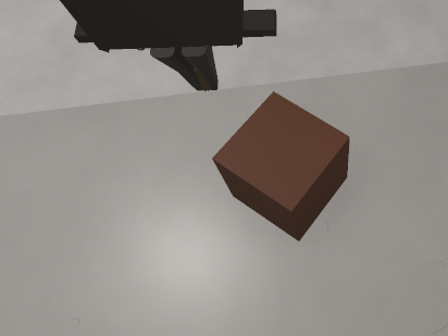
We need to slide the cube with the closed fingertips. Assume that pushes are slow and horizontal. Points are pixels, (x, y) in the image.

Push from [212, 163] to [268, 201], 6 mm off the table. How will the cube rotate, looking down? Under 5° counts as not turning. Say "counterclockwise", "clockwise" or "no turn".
counterclockwise
